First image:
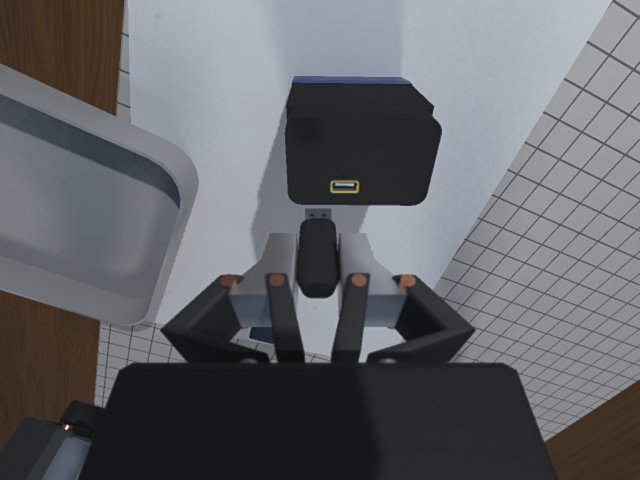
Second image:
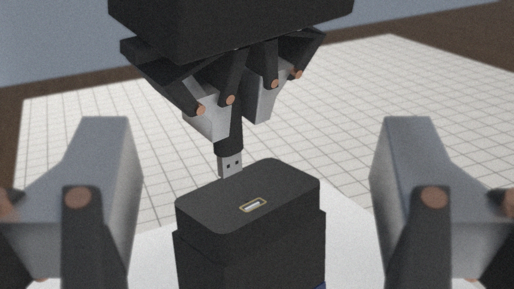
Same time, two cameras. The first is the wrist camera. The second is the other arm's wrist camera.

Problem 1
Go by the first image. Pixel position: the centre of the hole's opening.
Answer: [344, 186]
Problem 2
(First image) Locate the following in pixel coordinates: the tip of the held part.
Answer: [317, 212]
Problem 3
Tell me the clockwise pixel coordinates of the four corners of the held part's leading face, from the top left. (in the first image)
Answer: [304, 208], [331, 208], [331, 216], [304, 216]
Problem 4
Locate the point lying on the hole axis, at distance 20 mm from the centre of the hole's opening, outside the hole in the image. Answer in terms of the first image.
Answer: [347, 206]
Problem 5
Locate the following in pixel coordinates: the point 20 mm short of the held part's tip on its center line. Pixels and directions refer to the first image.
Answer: [317, 238]
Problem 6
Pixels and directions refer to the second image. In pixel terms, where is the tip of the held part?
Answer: [230, 173]
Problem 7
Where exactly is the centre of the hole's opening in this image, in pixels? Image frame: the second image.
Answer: [253, 204]
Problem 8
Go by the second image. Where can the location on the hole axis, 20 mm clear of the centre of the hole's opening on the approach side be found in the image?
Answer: [251, 171]
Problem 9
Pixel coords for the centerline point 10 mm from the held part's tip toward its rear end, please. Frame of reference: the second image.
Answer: [229, 154]
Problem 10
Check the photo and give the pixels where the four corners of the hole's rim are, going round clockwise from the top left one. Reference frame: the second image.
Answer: [240, 207], [258, 198], [265, 202], [247, 211]
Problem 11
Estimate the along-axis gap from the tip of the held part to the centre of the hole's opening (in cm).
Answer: 2.46
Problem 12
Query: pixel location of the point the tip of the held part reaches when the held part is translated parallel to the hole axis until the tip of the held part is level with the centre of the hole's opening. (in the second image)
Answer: [233, 215]
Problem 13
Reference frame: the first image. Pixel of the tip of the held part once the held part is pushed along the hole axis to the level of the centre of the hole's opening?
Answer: [317, 187]
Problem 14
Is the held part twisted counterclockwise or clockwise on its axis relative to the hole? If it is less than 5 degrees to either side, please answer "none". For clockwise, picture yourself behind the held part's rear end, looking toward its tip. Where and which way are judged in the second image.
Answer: none
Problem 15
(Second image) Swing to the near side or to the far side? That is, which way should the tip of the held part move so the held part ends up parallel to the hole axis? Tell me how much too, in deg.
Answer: 0 degrees
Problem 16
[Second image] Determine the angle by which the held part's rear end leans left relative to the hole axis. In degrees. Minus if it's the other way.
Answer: 0
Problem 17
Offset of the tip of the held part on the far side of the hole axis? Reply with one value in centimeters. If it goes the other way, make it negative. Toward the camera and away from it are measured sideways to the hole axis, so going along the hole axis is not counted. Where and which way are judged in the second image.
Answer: -0.89
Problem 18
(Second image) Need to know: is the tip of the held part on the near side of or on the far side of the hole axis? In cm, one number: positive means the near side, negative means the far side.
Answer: 0.89
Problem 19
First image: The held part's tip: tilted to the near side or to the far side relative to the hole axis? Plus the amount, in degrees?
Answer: 0 degrees
